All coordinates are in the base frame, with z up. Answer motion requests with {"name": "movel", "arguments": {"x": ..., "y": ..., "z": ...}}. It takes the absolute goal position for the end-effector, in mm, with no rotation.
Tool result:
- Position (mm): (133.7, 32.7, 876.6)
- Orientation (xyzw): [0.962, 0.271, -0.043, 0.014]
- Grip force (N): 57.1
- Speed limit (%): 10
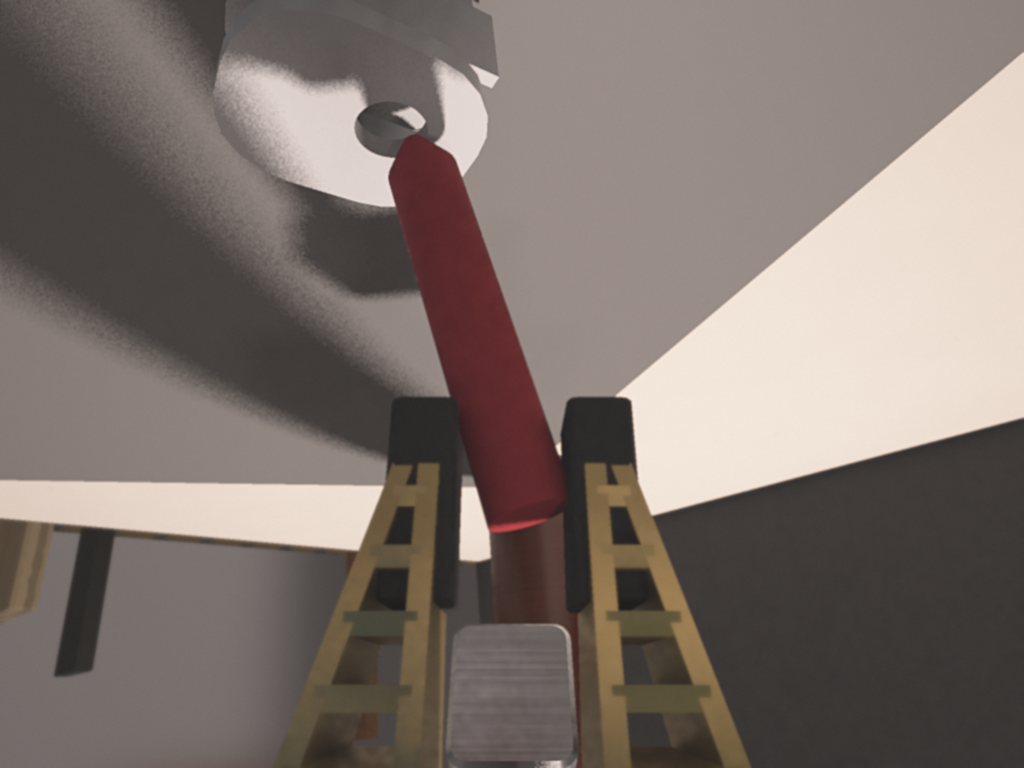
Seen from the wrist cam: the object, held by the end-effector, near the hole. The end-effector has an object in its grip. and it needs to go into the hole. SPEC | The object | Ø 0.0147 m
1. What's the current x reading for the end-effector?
133.7
